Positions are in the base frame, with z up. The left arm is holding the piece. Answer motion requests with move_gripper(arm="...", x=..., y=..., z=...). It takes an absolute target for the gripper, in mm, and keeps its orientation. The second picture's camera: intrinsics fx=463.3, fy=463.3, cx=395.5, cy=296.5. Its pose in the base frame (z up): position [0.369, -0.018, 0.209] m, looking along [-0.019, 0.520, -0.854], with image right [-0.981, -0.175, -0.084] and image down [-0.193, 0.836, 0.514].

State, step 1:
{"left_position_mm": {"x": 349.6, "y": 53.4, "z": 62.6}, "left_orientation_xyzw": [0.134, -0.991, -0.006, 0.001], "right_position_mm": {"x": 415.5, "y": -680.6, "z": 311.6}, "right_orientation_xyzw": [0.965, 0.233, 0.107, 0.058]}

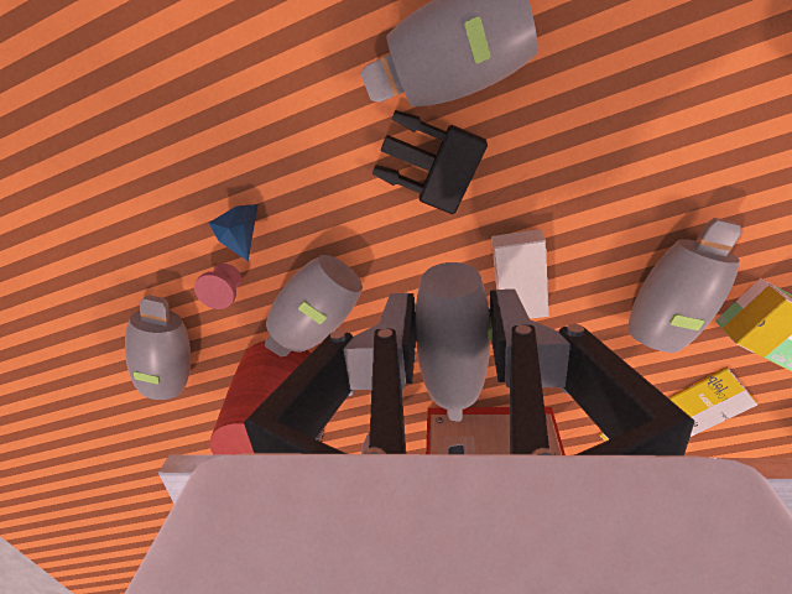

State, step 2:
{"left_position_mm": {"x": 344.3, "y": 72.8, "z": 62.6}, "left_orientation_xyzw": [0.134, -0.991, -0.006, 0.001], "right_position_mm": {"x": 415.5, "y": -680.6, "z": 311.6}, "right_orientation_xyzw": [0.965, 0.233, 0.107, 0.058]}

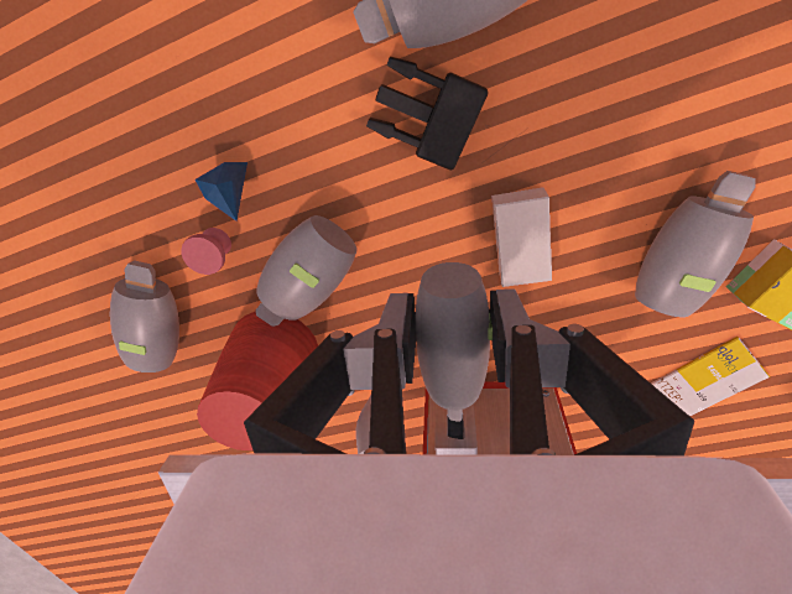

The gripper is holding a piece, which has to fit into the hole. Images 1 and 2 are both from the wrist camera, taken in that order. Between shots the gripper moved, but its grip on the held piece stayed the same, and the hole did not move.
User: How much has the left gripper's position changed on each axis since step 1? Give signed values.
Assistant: {"x": -5.3, "y": 19.4, "z": 0.0}
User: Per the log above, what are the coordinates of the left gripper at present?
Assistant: {"x": 344.3, "y": 72.8, "z": 62.6}
